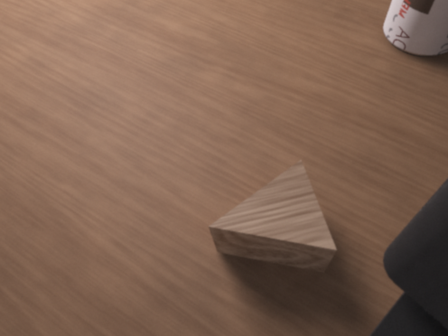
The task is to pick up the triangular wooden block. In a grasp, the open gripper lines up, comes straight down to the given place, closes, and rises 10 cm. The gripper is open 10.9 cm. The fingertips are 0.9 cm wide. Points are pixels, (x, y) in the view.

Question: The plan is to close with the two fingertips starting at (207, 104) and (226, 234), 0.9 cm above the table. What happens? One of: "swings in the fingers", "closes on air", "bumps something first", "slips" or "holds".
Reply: bumps something first
